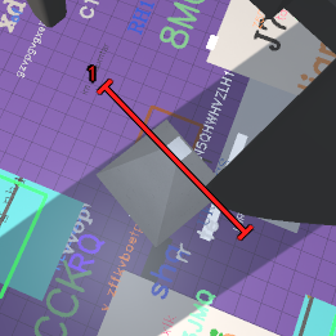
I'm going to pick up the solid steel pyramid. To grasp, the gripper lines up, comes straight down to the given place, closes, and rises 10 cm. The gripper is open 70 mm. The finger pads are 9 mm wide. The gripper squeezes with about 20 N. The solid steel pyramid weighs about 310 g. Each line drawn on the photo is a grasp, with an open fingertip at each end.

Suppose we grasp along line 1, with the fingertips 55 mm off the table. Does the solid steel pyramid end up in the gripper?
No.
